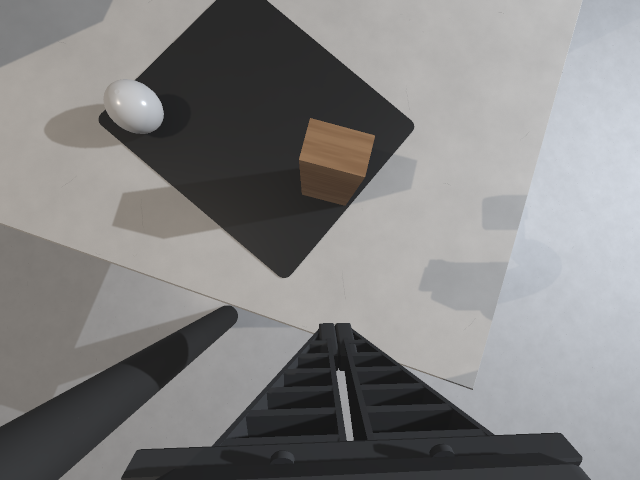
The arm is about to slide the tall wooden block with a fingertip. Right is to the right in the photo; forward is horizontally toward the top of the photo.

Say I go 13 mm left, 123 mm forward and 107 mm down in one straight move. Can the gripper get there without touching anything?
No.
